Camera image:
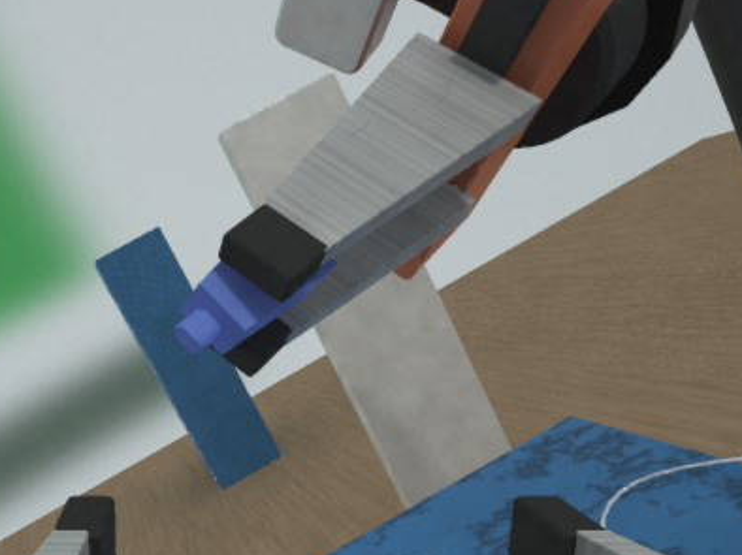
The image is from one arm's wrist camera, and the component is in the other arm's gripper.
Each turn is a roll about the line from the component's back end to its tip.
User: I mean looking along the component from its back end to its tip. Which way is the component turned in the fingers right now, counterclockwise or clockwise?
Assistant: Counterclockwise

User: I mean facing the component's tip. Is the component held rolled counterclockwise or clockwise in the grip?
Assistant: Clockwise
